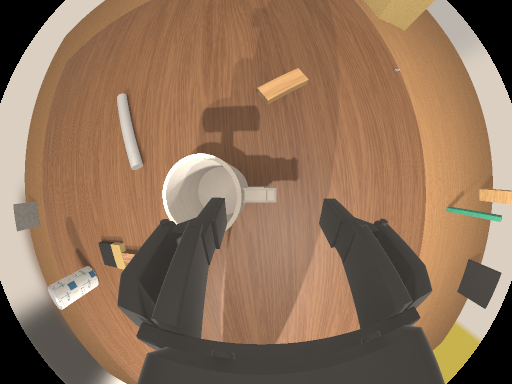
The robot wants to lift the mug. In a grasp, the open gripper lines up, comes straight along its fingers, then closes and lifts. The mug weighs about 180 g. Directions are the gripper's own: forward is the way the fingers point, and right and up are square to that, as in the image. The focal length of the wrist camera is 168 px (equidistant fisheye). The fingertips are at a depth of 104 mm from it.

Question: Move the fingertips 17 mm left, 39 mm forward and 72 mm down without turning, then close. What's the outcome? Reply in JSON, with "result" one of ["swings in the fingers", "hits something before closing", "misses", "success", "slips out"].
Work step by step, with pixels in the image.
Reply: Open fingertips: (222, 250) and (280, 252)
Their height above the table: 46 mm
Way in: clear.
Between the pads: nothing. They close 21 mm to the side of it.
Answer: {"result": "misses"}
